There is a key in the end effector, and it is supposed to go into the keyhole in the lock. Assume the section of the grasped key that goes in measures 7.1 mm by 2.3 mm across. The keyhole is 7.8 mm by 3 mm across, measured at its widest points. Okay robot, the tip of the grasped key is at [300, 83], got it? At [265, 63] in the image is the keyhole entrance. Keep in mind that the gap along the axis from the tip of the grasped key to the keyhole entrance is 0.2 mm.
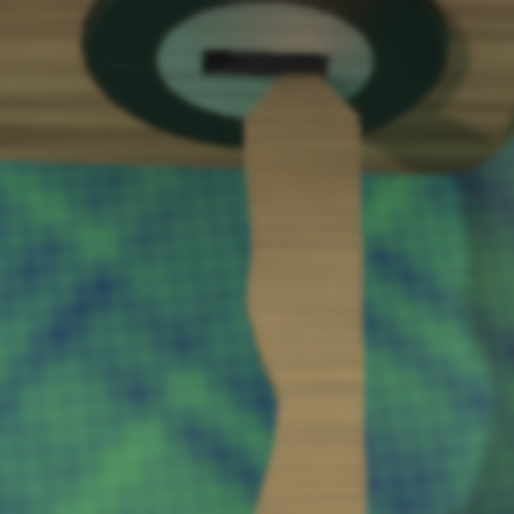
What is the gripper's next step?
Swing the key's tail end 3° nearer to the camera, pivoting on its leading end. Roll it 5° clockwise, as seen from its tail end. Shift the key 2.2 mm to the left and 1.9 mm nearer to the camera. Then push it straight in.
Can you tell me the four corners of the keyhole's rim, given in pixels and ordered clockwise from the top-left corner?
[202, 48], [331, 53], [326, 78], [201, 74]
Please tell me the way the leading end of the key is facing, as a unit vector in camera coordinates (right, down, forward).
[0.00, -0.92, 0.39]
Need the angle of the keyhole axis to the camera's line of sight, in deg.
58°
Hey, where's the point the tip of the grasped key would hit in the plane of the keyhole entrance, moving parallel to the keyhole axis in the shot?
[300, 80]
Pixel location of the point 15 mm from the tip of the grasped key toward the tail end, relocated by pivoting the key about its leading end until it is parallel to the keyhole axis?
[302, 304]
